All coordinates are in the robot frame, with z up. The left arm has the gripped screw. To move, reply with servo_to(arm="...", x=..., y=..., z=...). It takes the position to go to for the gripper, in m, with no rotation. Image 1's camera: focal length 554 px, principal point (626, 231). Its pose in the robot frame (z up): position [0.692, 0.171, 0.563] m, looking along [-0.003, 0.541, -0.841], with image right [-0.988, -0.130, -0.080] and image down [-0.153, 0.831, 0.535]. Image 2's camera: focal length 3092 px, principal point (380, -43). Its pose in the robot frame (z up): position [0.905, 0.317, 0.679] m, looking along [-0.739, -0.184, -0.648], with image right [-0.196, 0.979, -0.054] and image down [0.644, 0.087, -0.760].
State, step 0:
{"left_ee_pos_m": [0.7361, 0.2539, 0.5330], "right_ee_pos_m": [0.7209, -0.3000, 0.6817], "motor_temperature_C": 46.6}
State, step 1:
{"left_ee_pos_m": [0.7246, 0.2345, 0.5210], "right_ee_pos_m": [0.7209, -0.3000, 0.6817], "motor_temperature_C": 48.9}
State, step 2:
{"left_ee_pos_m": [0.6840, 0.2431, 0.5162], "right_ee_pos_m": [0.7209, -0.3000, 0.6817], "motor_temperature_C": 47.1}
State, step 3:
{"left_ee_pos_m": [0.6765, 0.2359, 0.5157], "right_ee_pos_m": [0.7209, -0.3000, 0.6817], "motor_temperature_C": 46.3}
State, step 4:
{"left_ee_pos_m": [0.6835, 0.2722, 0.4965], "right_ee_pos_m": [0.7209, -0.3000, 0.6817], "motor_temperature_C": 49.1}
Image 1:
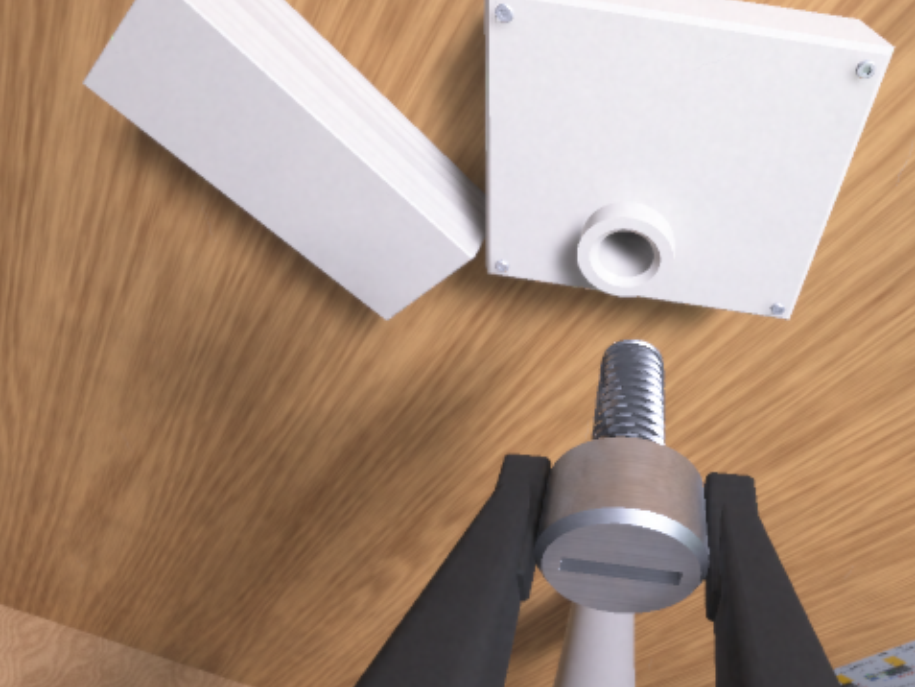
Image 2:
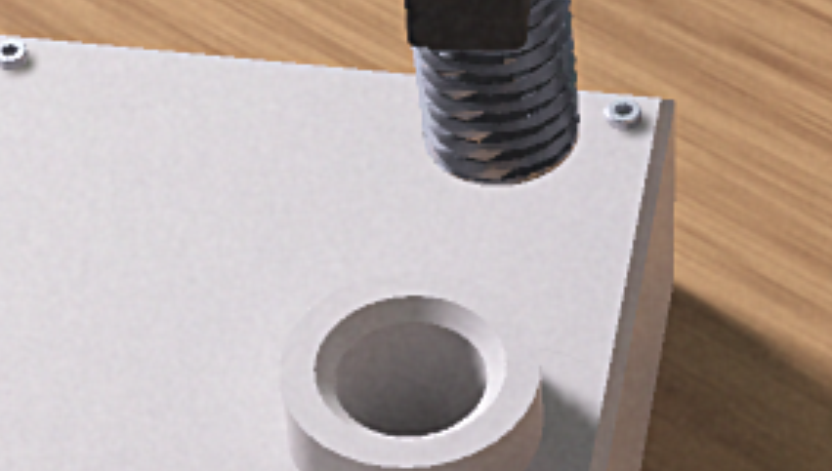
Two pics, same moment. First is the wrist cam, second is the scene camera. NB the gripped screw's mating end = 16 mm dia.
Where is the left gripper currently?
[0.6835, 0.2722, 0.4965]

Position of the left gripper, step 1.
[0.7246, 0.2345, 0.5210]

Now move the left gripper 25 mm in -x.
servo_to(arm="left", x=0.6585, y=0.2722, z=0.4965)

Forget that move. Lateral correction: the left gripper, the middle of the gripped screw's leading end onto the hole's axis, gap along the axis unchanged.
servo_to(arm="left", x=0.6892, y=0.2624, z=0.4965)
